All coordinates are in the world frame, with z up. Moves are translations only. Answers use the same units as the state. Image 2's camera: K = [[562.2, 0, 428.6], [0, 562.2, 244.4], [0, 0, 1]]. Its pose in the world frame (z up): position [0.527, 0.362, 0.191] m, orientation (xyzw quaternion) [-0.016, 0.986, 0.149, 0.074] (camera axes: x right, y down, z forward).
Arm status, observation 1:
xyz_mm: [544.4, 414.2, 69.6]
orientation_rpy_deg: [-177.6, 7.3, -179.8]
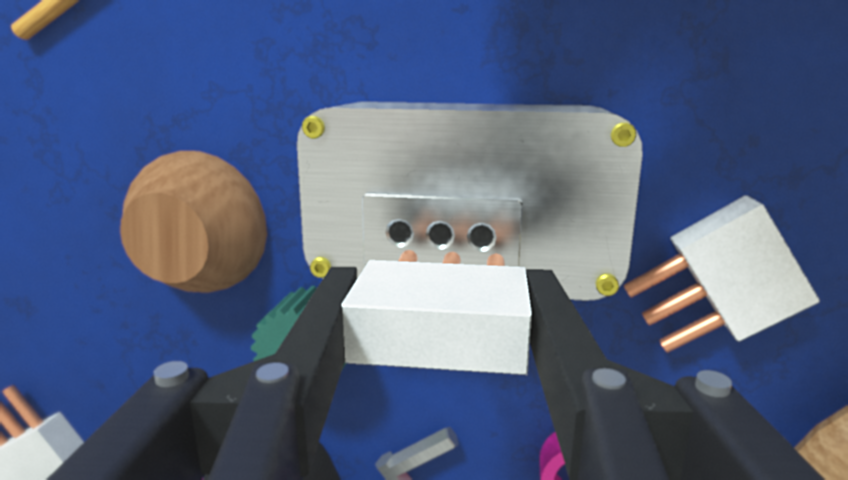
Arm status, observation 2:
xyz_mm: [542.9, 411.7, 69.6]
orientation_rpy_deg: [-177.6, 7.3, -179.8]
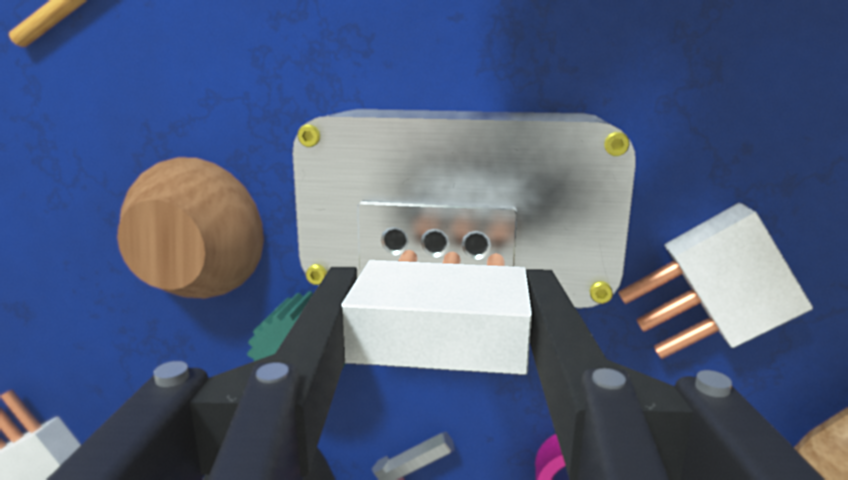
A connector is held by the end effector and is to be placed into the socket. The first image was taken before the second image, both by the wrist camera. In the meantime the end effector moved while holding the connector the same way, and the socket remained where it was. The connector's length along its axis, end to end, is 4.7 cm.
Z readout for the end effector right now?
69.6
